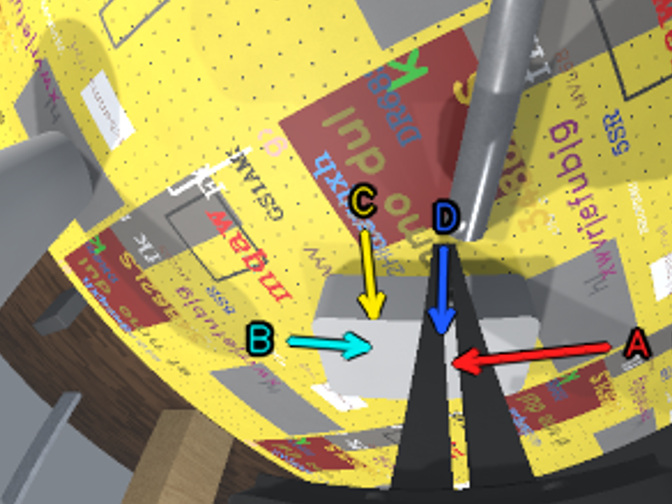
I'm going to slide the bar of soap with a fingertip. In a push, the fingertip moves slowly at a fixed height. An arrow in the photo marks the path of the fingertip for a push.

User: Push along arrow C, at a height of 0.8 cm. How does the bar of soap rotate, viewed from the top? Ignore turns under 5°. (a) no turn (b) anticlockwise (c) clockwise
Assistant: b
